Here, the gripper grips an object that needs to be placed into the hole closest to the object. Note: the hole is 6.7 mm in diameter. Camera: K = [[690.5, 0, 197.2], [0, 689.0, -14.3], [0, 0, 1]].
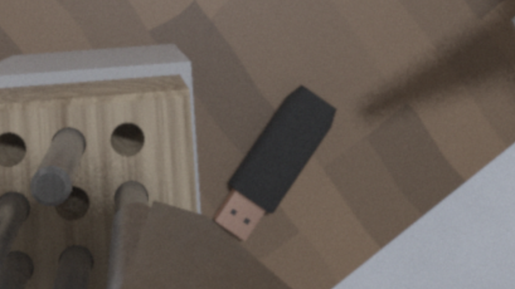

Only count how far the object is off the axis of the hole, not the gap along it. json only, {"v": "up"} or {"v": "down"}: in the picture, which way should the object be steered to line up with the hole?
{"v": "up"}
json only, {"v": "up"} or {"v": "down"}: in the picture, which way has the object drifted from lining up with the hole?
{"v": "down"}
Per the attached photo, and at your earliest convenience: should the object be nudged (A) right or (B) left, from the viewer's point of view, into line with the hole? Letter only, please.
B
